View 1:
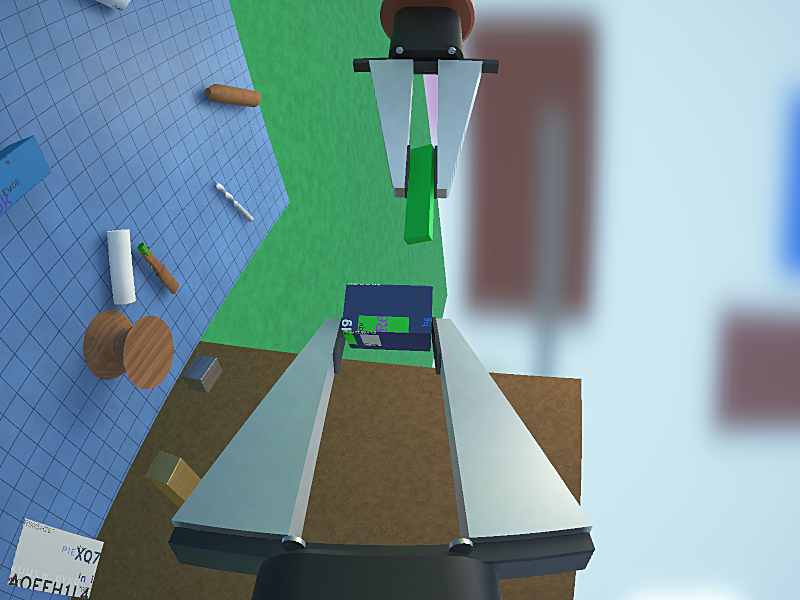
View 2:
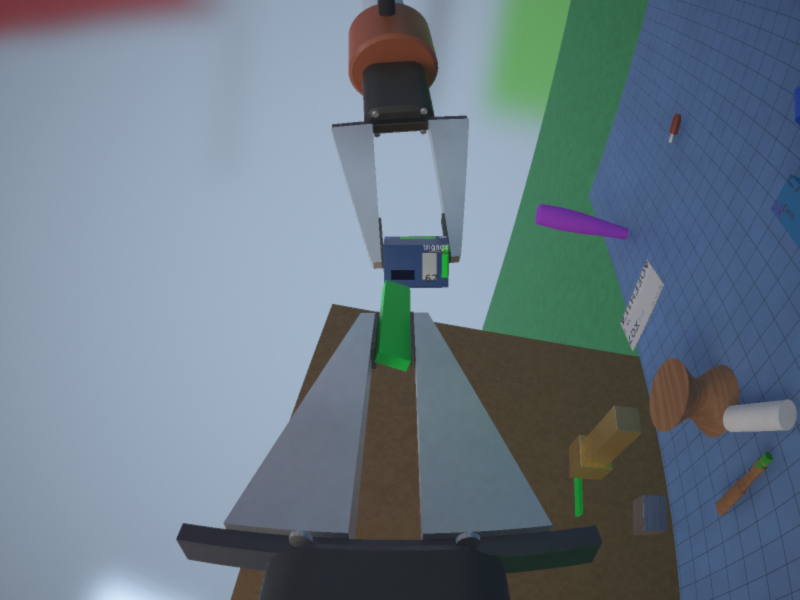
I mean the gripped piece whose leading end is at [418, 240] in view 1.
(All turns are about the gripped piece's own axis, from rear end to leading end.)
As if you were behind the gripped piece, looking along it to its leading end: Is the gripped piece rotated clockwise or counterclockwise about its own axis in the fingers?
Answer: clockwise
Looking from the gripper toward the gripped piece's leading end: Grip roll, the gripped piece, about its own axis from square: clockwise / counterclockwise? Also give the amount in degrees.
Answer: clockwise, 20°
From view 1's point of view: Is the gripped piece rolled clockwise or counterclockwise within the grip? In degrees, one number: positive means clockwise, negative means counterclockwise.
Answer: -20
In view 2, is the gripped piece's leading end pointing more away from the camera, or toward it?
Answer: away
